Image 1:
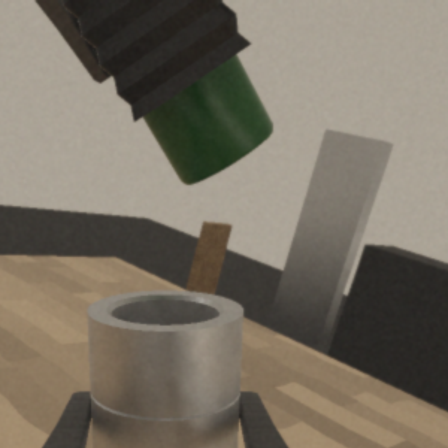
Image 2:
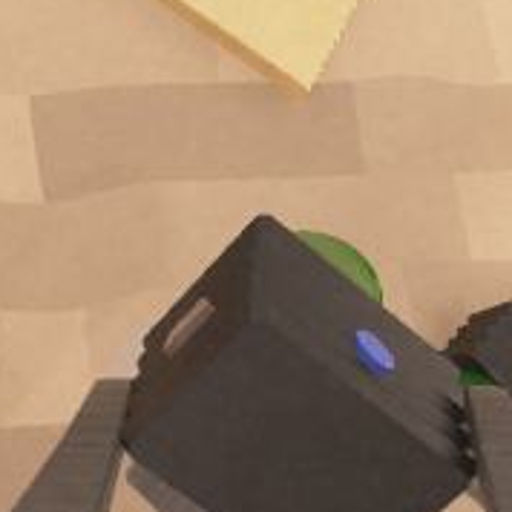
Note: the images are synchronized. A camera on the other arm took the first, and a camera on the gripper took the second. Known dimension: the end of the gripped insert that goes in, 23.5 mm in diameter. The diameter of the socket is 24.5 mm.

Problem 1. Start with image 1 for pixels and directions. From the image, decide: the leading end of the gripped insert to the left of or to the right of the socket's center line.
right

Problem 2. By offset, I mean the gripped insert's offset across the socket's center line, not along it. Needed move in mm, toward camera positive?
10.0 mm

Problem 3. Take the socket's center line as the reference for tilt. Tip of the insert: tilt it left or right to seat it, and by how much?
Left by 32°

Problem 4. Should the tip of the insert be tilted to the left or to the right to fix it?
The tip should be tilted to the left.

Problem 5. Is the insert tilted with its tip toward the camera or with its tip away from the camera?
It's tilted 7° with its tip away from the camera.

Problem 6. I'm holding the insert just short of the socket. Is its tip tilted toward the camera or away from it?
Away from the camera.
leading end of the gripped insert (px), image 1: (228, 157)
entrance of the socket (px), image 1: (165, 308)
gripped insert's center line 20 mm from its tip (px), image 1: (181, 73)
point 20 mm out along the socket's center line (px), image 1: (165, 218)
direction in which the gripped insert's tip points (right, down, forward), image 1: [0.53, 0.77, 0.35]
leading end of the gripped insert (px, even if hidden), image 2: (303, 301)
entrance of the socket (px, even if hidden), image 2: (244, 404)
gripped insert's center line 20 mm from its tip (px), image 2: (301, 366)
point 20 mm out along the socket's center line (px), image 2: (274, 410)
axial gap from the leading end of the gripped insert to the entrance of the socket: 32.3 mm
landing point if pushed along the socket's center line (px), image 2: (250, 307)
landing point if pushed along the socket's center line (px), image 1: (224, 298)
